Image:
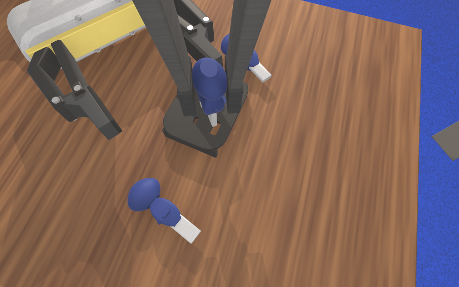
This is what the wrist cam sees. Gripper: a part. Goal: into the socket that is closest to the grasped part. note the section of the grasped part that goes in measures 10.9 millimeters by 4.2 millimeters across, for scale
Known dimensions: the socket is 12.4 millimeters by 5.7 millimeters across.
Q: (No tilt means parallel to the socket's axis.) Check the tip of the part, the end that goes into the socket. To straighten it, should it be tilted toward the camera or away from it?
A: Away from it
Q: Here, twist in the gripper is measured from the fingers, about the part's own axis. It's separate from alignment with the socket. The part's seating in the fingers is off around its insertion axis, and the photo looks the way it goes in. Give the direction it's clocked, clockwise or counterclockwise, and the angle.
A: counterclockwise, 15°
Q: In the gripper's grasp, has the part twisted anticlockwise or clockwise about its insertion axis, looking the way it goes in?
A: Anticlockwise
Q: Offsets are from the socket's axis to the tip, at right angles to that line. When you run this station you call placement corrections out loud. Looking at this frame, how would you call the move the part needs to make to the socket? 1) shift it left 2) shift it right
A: 2
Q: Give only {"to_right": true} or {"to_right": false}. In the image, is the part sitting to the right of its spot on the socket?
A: {"to_right": false}
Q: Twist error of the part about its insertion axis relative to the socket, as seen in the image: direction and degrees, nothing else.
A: counterclockwise 44°
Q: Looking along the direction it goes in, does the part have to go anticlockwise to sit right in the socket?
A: No
